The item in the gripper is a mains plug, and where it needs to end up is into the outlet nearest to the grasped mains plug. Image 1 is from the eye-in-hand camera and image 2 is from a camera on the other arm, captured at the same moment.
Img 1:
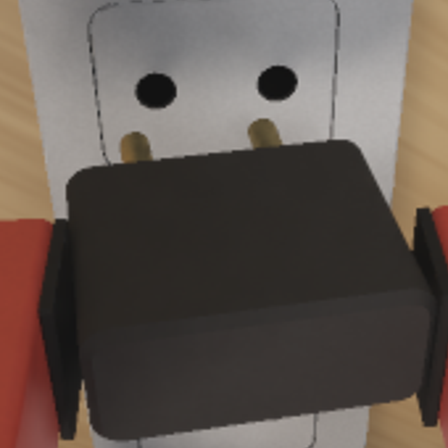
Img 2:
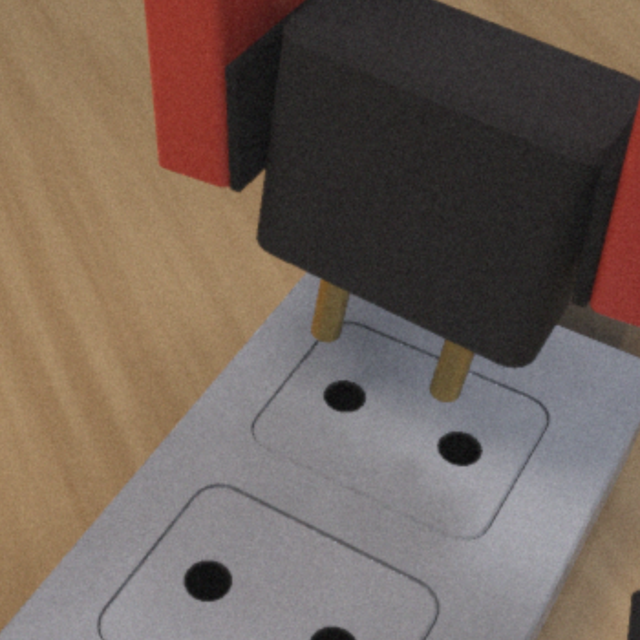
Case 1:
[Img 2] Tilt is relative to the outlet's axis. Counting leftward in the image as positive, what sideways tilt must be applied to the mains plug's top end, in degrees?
5°

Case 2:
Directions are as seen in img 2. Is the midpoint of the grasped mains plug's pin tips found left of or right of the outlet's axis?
Left

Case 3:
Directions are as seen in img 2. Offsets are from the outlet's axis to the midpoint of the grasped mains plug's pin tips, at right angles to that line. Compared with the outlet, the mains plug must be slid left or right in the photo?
Right

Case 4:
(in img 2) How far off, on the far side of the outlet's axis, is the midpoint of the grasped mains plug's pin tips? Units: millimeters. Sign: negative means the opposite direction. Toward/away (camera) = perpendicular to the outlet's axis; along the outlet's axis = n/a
0

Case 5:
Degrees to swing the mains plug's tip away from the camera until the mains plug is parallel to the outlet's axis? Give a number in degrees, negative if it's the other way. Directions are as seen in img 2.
0

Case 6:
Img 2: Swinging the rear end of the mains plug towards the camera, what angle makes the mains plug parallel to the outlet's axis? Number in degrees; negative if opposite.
0

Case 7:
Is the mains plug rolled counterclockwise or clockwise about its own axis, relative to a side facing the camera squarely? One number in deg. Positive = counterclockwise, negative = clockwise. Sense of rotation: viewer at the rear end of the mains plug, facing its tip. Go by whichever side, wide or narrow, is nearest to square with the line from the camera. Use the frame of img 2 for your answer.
-16
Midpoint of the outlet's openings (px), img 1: [216, 87]
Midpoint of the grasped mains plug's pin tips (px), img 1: [198, 136]
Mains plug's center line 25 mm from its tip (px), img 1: [226, 237]
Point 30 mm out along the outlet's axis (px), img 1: [235, 203]
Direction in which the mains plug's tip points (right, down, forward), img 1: [-0.18, -0.63, 0.76]
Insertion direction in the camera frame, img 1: [-0.10, -0.65, 0.75]
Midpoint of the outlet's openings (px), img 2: [401, 421]
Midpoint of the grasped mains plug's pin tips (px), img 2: [383, 362]
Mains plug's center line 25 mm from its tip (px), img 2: [420, 230]
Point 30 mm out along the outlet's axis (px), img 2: [428, 273]
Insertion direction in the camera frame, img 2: [0.00, 0.66, 0.75]
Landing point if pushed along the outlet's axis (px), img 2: [375, 416]
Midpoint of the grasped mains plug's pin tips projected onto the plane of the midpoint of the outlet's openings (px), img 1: [192, 94]
